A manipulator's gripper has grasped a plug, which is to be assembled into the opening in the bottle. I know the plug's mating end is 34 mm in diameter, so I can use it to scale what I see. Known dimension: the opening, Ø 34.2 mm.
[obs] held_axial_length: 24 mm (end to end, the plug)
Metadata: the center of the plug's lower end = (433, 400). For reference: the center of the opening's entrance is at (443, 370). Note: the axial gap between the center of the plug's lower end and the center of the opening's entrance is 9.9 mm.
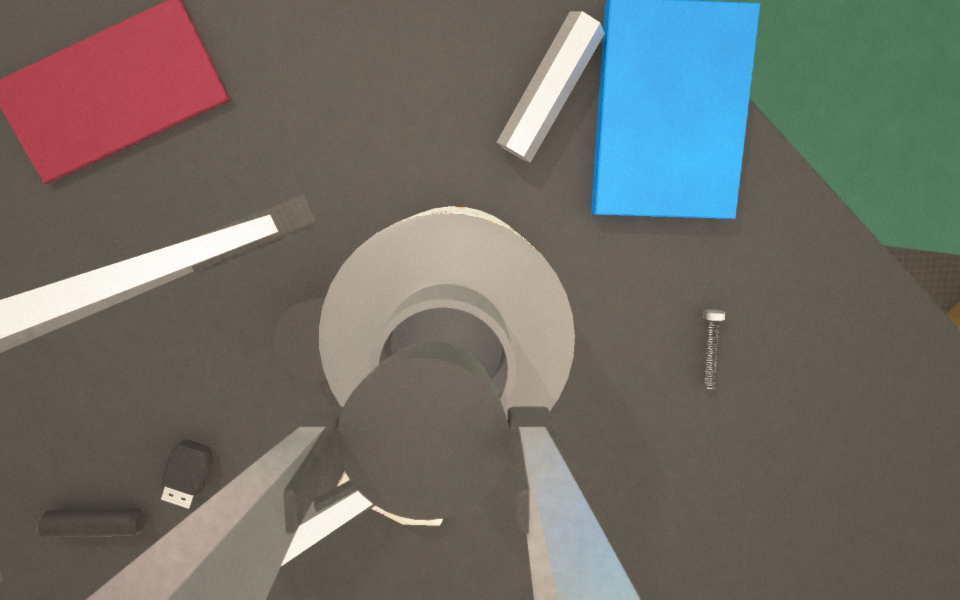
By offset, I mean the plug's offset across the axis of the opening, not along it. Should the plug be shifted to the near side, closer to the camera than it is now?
Yes
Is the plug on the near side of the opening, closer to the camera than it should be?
No
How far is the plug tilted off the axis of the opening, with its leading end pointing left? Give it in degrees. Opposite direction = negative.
-1
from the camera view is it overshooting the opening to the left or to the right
to the left
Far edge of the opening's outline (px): (433, 430)
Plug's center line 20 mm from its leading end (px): (425, 434)
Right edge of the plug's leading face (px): (492, 409)
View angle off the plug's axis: 21 deg
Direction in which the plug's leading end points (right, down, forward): [0.00, -0.19, 0.98]
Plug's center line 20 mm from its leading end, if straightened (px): (427, 434)
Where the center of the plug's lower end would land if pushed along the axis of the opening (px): (435, 386)
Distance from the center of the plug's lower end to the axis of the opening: 4.9 mm
